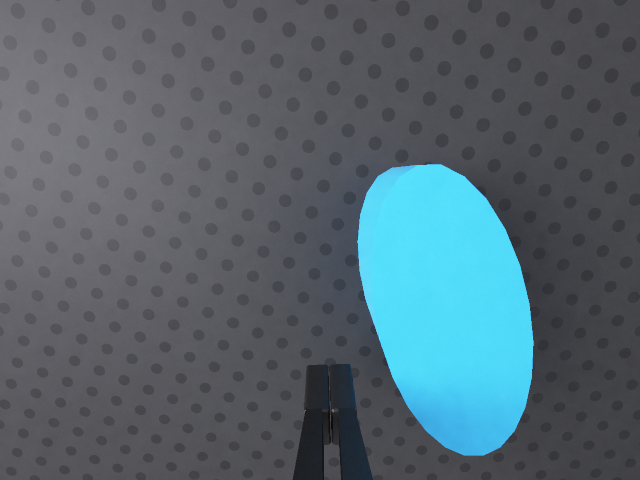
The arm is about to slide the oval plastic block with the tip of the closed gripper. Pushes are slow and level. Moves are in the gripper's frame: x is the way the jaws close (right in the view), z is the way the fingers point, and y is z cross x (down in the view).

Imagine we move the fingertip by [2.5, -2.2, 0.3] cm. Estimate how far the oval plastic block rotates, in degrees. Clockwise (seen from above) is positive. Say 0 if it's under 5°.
19

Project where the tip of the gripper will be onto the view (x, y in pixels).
[410, 311]
